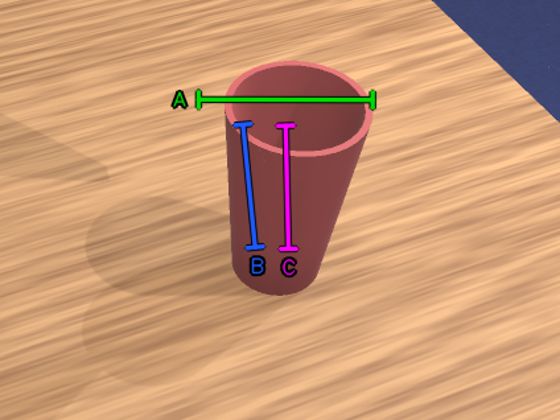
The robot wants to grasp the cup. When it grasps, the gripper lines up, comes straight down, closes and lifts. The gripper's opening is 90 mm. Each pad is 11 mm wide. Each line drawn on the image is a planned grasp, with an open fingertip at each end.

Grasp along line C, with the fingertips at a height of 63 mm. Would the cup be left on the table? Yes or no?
No
